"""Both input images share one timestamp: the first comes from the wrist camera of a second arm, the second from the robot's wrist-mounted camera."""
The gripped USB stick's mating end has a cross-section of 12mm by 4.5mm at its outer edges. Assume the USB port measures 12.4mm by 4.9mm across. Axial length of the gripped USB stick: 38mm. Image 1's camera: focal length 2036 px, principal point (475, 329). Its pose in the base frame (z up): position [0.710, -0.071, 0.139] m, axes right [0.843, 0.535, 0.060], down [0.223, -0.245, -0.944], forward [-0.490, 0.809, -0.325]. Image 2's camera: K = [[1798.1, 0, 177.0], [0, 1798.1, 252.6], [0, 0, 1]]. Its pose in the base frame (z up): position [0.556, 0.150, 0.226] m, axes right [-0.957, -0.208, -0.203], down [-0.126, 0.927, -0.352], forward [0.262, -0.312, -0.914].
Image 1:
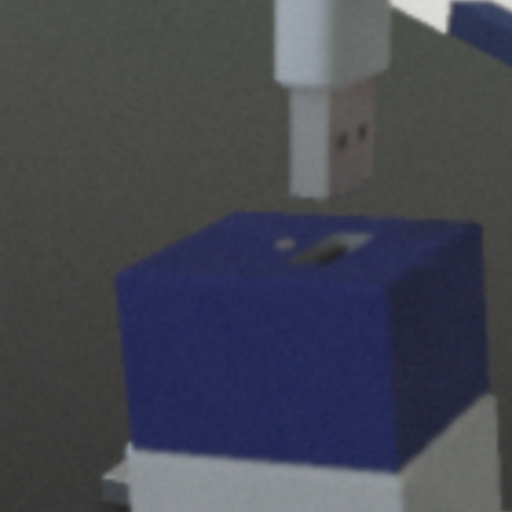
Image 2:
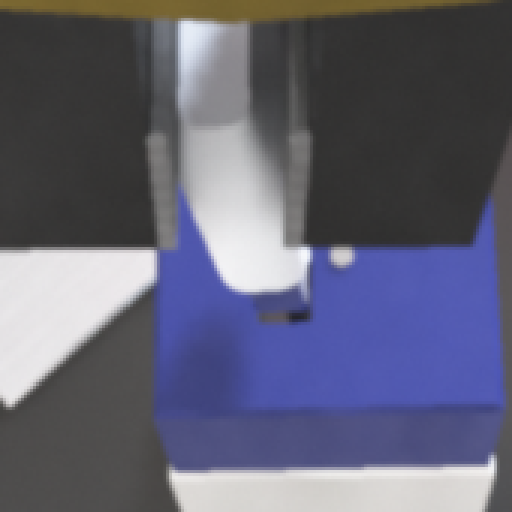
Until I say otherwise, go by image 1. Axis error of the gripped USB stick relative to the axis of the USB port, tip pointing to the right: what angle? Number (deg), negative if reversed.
-5

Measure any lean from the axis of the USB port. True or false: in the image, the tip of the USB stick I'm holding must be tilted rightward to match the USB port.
True

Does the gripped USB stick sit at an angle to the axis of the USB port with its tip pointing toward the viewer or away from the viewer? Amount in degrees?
2° away

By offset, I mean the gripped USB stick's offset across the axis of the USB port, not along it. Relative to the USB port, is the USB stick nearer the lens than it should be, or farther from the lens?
Farther
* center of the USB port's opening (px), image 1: (330, 248)
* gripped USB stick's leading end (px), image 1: (332, 187)
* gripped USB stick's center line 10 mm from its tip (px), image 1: (333, 94)
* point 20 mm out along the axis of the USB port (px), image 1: (318, 61)
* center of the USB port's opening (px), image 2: (283, 258)
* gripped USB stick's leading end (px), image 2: (281, 247)
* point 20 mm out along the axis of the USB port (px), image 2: (274, 169)
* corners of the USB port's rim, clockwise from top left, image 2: (255, 195), (309, 193), (312, 322), (257, 324)
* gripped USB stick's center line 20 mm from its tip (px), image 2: (249, 156)
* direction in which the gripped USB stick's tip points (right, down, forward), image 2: [0.17, 0.35, 0.92]
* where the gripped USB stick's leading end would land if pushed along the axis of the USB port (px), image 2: (283, 272)
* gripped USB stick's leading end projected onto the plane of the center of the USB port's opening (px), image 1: (336, 245)

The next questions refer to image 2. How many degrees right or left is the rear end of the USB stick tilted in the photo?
5° left.

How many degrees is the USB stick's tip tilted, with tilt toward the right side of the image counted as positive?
5°
